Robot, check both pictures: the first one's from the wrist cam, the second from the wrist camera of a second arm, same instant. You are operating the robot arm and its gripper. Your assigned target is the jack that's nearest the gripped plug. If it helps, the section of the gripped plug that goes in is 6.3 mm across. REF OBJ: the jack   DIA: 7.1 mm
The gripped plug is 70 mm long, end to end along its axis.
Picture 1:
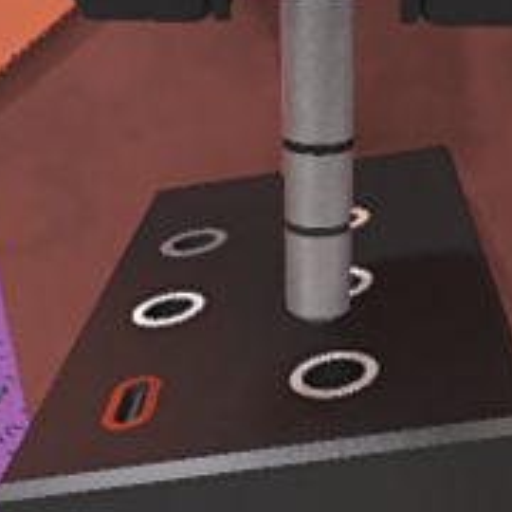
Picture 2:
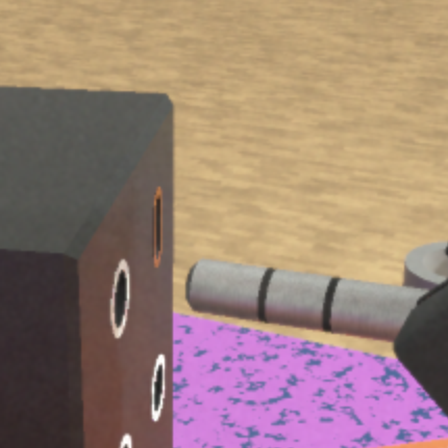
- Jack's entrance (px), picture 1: (333, 374)
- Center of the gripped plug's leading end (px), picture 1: (318, 312)
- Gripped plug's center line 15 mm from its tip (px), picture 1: (318, 162)
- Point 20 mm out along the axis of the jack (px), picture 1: (300, 192)
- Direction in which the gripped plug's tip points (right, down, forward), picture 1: [-0.01, 0.83, 0.56]
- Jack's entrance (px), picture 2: (120, 299)
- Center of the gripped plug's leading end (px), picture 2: (191, 284)
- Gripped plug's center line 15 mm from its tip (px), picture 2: (316, 302)
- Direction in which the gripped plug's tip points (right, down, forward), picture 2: [-0.91, -0.17, 0.38]
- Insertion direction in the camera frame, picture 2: [-0.97, -0.09, 0.24]
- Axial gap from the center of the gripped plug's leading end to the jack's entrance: 9 mm
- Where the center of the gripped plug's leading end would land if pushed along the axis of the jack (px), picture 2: (120, 278)
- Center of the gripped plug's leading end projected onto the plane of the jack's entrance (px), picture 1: (332, 386)

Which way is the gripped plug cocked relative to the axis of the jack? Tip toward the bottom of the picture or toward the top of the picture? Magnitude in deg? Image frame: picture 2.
Up, 4°

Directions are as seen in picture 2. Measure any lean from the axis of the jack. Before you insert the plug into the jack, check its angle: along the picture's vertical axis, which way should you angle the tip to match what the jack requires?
Down

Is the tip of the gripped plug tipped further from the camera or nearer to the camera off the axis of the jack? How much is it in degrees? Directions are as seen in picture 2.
Further, 9°

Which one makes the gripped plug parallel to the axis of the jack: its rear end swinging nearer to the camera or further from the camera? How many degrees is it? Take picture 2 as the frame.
Further, 9°

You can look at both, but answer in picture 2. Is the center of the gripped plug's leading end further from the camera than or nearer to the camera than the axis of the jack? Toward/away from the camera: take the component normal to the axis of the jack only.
Nearer

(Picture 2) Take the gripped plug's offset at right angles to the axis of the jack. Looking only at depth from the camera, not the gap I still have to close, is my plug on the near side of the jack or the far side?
It's on the near side.

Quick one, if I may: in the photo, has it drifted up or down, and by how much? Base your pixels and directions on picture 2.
Up, 2 mm

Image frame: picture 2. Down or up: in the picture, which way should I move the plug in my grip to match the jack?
down

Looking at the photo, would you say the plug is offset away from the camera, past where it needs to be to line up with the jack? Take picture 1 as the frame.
No

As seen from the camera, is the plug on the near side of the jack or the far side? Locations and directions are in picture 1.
near

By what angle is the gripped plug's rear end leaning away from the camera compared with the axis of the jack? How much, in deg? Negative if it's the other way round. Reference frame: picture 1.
-1
